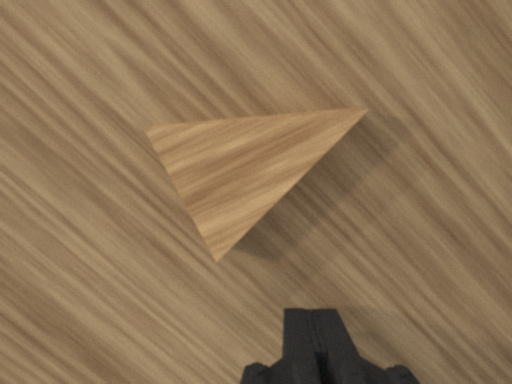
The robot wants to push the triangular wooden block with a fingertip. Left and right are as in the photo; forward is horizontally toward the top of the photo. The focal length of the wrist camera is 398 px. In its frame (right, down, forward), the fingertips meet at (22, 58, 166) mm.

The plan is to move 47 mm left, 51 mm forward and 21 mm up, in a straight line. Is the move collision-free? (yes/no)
yes

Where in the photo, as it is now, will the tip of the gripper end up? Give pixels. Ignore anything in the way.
(182, 232)

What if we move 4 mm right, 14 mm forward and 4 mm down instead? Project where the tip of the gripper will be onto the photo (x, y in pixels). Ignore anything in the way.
(317, 296)

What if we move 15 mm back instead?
(307, 362)
